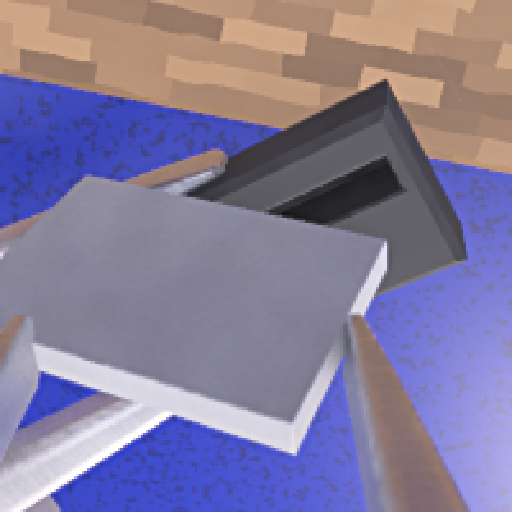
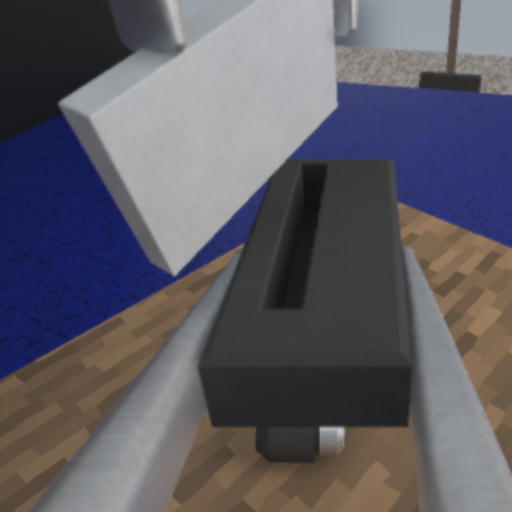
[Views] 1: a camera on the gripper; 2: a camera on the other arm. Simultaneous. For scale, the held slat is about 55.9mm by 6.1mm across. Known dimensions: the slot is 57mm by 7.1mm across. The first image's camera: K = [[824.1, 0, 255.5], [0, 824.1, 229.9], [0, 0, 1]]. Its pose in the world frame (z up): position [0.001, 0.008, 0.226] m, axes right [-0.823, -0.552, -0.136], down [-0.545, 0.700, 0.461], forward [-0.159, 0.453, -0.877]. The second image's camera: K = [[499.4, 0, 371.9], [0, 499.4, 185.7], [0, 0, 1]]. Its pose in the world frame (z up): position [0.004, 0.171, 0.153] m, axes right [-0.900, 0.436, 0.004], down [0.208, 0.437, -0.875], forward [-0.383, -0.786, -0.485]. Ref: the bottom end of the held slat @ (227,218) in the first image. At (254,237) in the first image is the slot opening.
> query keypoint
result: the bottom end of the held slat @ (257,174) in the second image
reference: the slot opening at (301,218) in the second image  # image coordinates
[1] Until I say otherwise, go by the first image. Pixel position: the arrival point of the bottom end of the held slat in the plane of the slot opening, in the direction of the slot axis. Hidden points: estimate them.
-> (237,192)
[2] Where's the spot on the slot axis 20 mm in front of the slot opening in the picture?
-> (237,293)
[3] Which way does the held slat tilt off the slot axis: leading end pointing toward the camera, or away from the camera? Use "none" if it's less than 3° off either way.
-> Toward
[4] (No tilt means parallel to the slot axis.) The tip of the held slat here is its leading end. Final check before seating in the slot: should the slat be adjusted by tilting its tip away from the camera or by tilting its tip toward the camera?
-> It should be adjusted by tilting its tip 16° away from the camera.
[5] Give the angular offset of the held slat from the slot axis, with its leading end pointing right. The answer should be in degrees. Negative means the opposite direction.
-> +13
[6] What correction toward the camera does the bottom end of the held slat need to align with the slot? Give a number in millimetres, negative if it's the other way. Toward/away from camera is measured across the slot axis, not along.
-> -7.6
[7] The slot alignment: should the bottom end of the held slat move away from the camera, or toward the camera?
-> Away
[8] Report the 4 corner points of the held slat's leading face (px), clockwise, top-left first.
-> (87,174), (387,239), (386,268), (93,201)
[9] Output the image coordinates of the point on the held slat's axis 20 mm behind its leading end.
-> (170,293)
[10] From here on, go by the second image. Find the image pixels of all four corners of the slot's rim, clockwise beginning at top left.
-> (301,162), (327,162), (301,307), (261,307)
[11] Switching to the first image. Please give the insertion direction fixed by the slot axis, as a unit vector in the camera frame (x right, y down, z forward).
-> [0.14, -0.46, 0.88]
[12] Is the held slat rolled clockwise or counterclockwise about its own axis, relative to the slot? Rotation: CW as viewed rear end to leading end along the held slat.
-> Clockwise
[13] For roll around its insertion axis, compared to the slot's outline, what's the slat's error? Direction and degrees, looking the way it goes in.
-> Clockwise 29°
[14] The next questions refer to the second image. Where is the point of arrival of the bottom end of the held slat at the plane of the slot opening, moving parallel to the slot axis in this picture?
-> (262,214)
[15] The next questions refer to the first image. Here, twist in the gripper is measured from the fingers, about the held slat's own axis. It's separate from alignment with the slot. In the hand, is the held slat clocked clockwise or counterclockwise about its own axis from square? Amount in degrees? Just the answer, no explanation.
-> 4° counterclockwise
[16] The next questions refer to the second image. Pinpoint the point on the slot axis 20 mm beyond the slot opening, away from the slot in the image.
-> (294,137)
